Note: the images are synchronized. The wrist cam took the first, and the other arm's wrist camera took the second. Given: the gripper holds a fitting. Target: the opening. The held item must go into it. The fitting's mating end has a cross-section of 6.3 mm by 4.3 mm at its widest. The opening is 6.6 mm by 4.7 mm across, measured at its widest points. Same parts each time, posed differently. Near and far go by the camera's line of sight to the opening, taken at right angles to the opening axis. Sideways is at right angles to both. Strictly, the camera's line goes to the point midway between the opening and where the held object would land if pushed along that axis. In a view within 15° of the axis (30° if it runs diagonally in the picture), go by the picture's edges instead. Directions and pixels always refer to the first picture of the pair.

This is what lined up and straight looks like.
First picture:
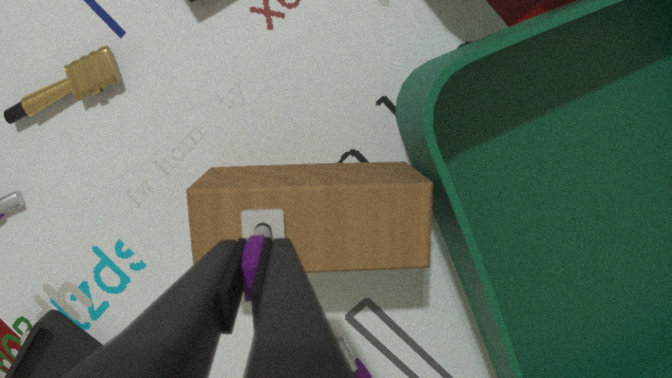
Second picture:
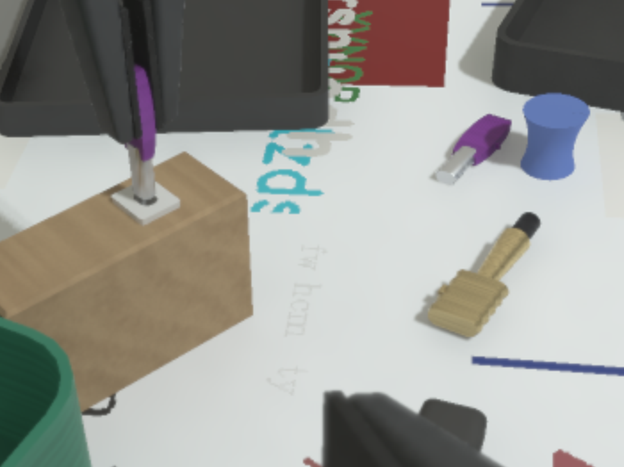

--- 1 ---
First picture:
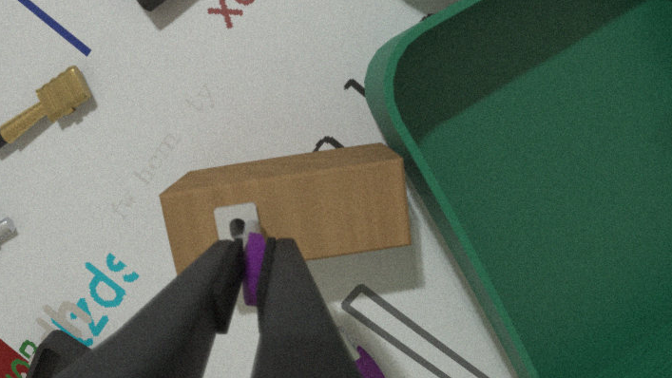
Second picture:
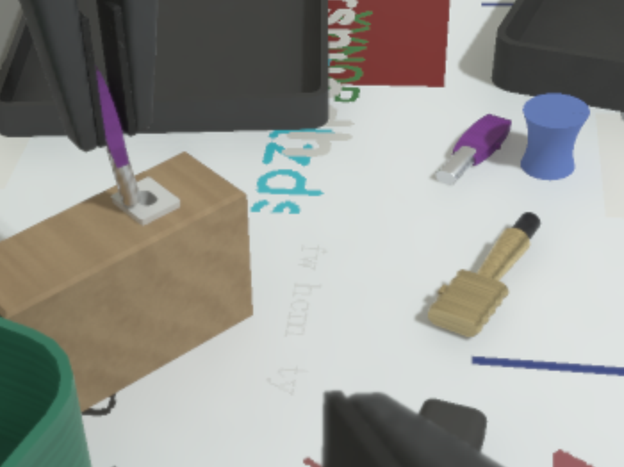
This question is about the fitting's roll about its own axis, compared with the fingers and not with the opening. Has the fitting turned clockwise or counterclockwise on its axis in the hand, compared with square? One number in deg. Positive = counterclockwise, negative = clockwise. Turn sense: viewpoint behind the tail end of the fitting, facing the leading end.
-12.4
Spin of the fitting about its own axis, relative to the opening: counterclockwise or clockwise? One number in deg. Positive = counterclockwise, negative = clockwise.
-18.9
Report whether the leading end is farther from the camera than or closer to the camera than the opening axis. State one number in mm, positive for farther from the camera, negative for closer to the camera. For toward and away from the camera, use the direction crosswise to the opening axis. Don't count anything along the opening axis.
-1.8
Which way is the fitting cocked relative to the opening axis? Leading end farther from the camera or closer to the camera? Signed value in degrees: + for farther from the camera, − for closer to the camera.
-2.3
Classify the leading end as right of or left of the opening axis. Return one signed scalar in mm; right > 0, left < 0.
3.4
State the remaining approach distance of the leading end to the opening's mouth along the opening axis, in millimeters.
1.7 mm

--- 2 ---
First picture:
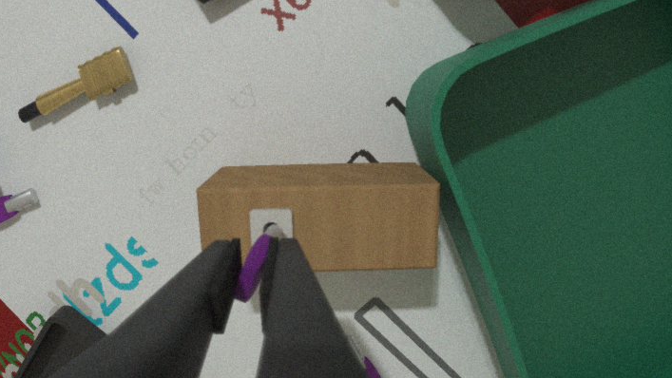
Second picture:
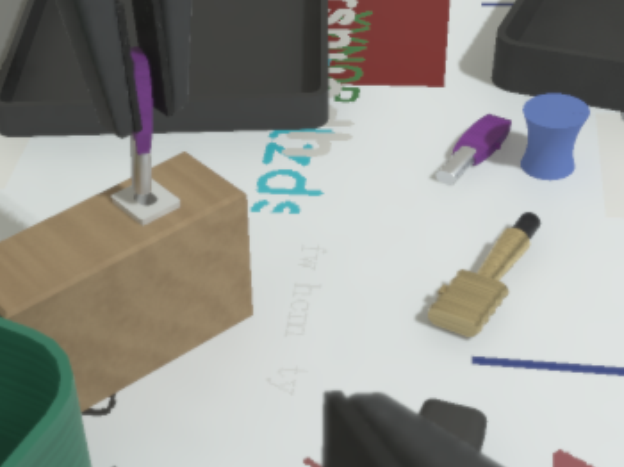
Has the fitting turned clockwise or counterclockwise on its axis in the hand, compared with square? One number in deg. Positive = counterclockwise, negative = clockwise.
-21.4
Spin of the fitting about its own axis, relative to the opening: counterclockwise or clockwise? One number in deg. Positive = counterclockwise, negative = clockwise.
-21.4
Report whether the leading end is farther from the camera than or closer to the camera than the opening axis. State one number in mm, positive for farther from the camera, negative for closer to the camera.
-1.0
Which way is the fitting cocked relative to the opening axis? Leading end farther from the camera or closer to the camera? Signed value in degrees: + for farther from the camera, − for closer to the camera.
-2.2
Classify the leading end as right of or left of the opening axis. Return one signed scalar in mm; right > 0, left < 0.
0.7
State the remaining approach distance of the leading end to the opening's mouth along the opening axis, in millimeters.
3.8 mm

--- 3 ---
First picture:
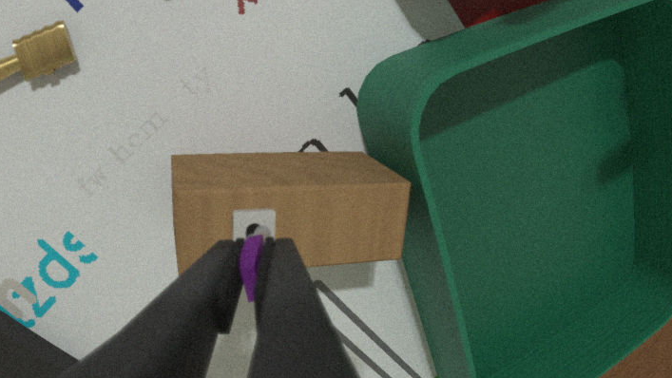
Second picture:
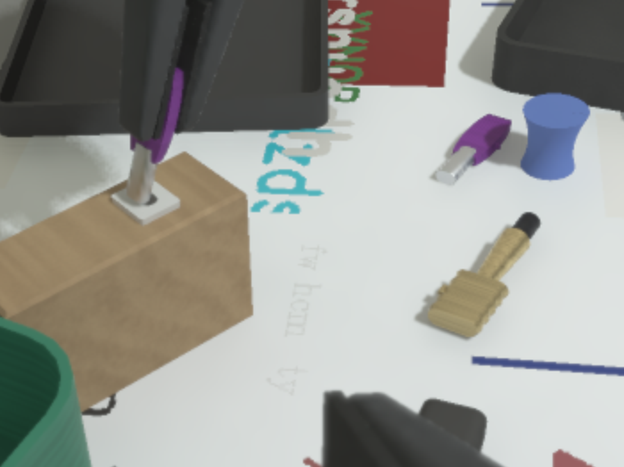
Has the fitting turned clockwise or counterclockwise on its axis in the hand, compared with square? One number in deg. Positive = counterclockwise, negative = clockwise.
8.8
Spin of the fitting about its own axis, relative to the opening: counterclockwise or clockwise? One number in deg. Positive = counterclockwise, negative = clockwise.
12.7
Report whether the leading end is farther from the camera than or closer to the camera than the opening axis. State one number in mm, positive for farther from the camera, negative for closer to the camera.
0.8
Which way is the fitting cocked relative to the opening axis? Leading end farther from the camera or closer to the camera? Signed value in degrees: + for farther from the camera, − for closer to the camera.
12.3
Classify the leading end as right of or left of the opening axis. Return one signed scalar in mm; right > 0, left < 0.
2.0
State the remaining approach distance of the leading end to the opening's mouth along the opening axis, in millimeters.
1.6 mm

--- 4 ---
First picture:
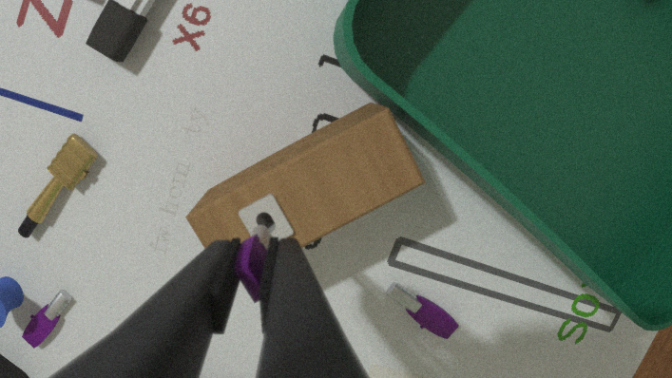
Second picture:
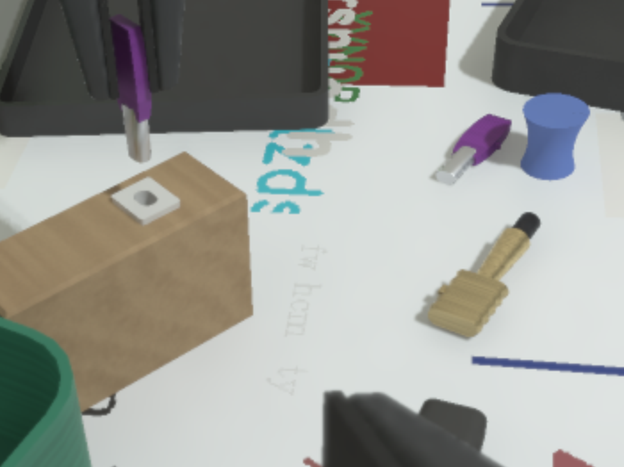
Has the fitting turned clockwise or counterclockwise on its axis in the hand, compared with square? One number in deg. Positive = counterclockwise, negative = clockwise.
26.7
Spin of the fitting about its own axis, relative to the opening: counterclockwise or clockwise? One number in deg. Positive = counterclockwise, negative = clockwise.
0.0
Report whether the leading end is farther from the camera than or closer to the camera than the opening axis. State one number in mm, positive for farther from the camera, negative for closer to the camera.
0.1
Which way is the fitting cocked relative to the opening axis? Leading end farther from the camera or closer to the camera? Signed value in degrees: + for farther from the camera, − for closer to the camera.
-0.1
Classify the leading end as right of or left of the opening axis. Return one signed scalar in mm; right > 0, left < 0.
0.0
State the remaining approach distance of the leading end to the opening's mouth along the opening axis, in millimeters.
11.9 mm
